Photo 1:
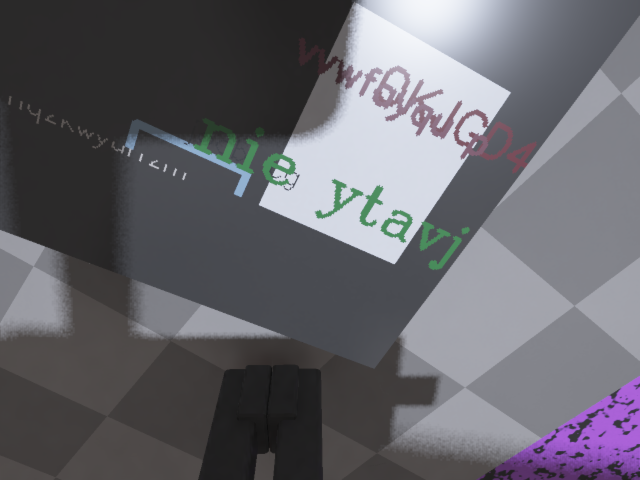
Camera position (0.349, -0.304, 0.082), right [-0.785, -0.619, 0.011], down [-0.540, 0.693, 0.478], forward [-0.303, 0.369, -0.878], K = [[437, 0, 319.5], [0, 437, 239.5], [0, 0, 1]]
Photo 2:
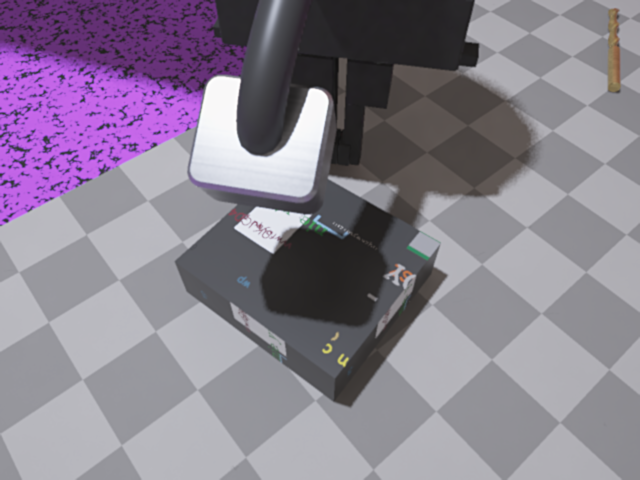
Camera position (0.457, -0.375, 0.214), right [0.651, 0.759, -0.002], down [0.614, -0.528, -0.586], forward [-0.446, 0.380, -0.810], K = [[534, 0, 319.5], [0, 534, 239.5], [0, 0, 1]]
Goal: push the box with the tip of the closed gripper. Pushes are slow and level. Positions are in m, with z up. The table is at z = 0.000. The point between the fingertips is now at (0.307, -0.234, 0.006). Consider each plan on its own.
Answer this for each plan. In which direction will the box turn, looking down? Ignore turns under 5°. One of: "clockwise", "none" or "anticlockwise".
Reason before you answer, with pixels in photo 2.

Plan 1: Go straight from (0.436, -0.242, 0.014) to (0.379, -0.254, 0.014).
Center of mass: (309, 268)
Path: (532, 321) to (412, 251)
Looking along the push, its line passes 0.034 m right of the center of mass.
Pushing on the right turns it counterclockwise.
Answer: anticlockwise

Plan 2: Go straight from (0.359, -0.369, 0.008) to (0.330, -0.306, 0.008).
Center of mass: (309, 268)
Path: (172, 385) to (257, 253)
Looking along the push, its line passes 0.027 m left of the center of mass.
Pushing on the left turns it clockwise.
Answer: clockwise

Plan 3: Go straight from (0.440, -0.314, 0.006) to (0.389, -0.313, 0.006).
Center of mass: (309, 268)
Path: (417, 452) to (328, 355)
Looking along the push, its line passes 0.019 m left of the center of mass.
Pushing on the left turns it clockwise.
Answer: clockwise
